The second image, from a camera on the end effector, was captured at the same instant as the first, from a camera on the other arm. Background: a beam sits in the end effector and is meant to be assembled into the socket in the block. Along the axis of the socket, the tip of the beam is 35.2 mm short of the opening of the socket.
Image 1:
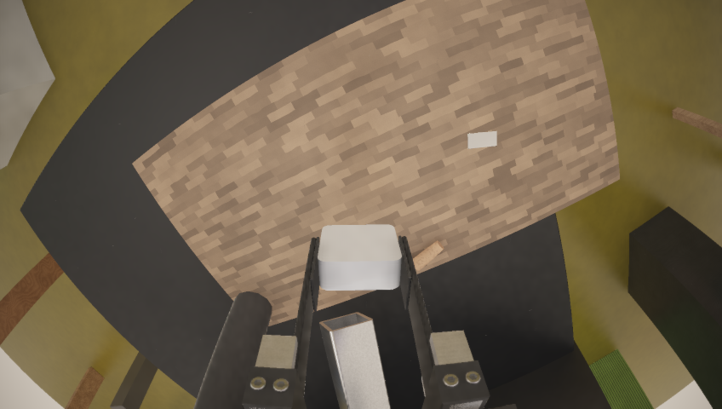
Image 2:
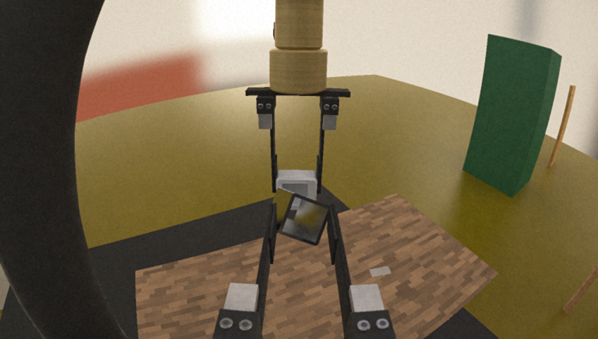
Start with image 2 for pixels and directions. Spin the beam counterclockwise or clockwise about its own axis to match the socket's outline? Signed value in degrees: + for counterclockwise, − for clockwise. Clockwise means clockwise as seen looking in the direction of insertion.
+22.5

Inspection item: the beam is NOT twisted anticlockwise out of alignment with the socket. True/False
True

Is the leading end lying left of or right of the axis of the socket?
left

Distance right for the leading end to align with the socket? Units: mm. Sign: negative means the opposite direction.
+9

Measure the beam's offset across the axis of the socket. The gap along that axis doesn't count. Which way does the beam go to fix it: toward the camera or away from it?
Away from the camera, 8 mm.

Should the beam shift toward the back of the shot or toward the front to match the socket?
Toward the back

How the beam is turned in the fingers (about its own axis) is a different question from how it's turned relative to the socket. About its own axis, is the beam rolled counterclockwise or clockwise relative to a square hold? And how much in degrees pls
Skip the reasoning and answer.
20.1° clockwise

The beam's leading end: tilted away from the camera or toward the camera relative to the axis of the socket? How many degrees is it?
27.4° away

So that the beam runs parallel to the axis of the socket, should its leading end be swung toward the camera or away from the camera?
toward

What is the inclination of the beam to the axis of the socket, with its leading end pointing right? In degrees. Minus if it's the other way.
-8.8
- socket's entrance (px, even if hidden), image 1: (356,271)
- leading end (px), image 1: (345,321)
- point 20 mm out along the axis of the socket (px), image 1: (356,295)
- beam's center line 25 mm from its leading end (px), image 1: (352,354)
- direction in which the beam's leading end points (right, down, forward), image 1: [-0.19, -0.98, 0.07]
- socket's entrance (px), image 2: (294,195)
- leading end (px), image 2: (286,205)
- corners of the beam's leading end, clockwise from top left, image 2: (278,186), (304,196), (294,223), (268,213)
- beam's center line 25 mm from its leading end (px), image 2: (290,207)
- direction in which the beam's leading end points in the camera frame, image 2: [-0.18, 0.02, 0.98]
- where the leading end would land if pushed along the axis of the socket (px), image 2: (287,188)
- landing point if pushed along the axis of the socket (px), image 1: (343,279)
